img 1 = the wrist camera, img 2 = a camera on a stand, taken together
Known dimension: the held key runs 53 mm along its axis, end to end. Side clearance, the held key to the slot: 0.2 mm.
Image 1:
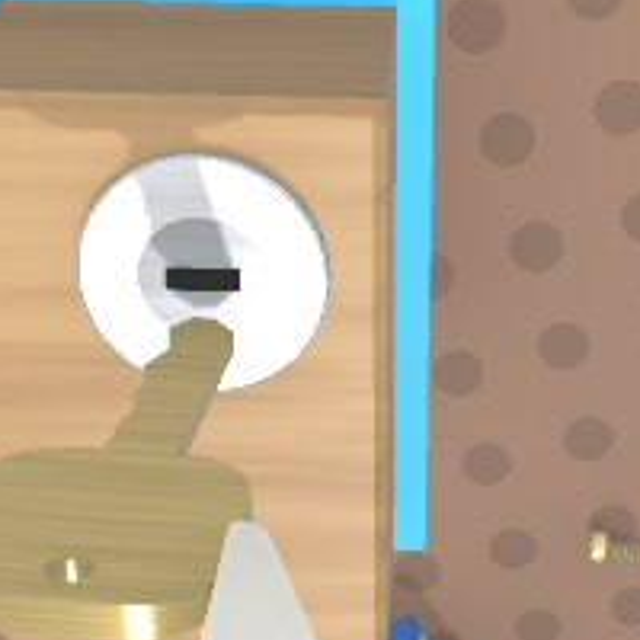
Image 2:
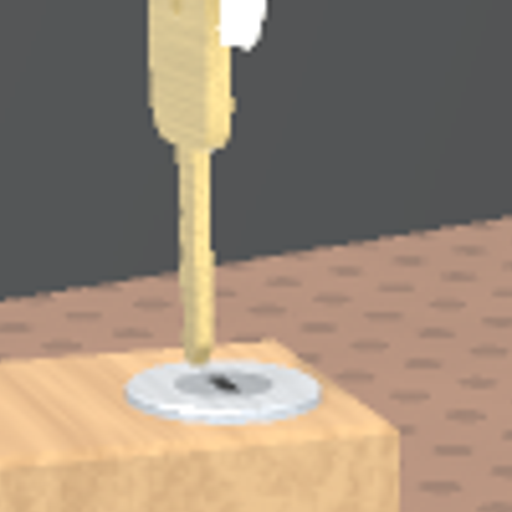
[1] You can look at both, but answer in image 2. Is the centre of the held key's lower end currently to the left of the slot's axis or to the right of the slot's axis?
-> left
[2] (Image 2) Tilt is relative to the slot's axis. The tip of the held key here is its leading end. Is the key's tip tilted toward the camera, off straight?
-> Yes.
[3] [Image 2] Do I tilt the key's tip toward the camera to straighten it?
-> No.
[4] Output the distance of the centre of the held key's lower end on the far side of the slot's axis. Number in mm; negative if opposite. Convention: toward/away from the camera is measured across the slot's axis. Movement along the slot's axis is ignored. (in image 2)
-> -1.7
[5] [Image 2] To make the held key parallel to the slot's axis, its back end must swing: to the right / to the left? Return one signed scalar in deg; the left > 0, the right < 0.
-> -1
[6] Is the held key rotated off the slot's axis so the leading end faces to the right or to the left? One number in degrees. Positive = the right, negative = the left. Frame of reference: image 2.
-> 1
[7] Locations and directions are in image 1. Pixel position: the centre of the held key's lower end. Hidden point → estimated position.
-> (204, 327)
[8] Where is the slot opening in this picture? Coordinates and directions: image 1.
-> (202, 279)
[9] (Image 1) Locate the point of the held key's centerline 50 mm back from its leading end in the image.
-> (64, 597)
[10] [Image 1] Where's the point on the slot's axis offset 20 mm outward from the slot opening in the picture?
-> (175, 366)
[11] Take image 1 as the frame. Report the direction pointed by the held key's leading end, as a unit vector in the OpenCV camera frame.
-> [0.09, -0.54, 0.83]
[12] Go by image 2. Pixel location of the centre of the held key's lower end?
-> (197, 364)
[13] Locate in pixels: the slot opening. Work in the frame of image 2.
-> (223, 384)
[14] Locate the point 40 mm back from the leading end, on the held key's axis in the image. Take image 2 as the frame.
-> (189, 64)
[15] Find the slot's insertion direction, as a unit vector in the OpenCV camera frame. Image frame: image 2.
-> [-0.04, 0.94, 0.33]
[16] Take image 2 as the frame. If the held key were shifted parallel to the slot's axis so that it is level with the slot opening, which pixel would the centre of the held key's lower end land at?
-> (197, 387)
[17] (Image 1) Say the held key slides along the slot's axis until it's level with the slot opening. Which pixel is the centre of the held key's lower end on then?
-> (208, 314)
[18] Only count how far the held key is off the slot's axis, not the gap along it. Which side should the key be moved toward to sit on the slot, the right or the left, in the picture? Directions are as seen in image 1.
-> left
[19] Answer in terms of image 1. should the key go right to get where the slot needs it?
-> no
